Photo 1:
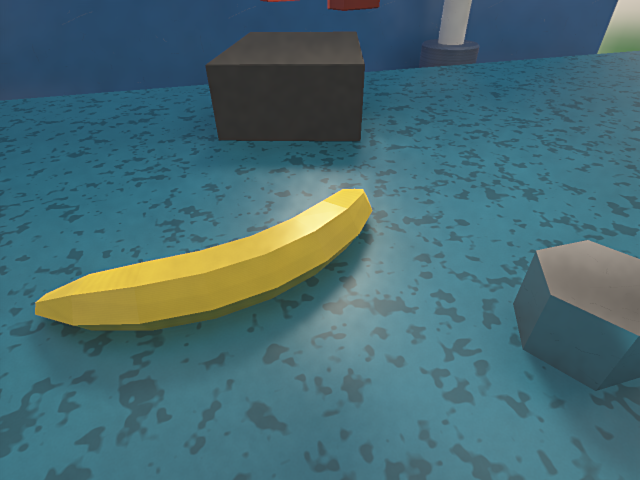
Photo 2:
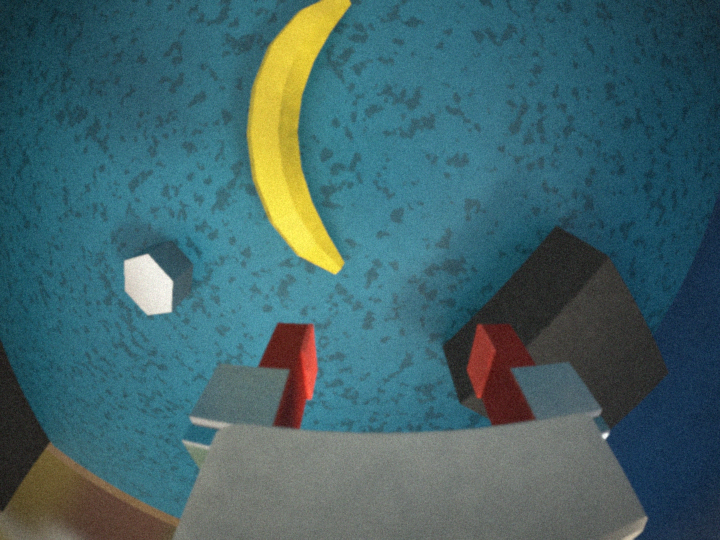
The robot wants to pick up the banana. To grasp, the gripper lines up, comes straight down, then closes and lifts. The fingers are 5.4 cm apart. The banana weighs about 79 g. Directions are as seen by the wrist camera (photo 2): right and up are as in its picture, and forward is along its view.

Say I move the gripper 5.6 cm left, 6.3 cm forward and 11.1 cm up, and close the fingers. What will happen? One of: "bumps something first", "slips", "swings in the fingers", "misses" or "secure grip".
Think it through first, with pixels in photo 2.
Open fingertips: (241, 128) and (329, 122)
Their height above the table: 0.6 cm
Way in: clear.
The fingers overlap it by 2.0 cm from their tips.
Width at the pads: 3.2 cm
Once gripped, the pads press on it head-on.
Weight: about 79 g
Center of mass: (287, 131), 0.9 cm horizontally from the middle of where it's gripped
The pads can hold that.
Answer: secure grip
